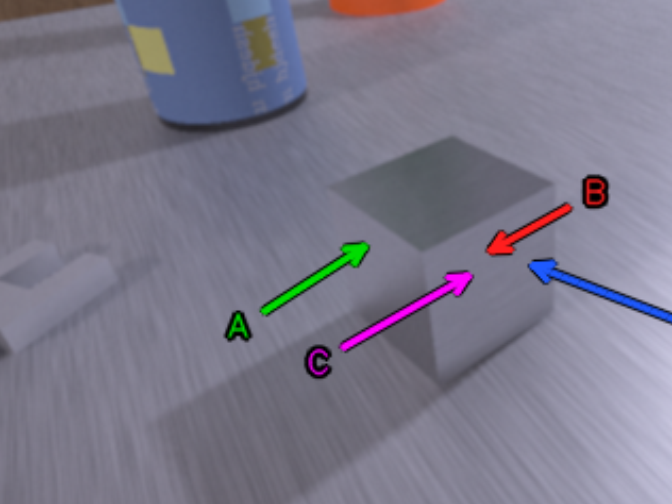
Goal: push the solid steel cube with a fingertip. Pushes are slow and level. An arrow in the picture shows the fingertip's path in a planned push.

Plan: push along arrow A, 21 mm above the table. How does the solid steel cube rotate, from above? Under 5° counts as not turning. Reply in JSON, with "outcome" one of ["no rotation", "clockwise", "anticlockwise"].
{"outcome": "clockwise"}
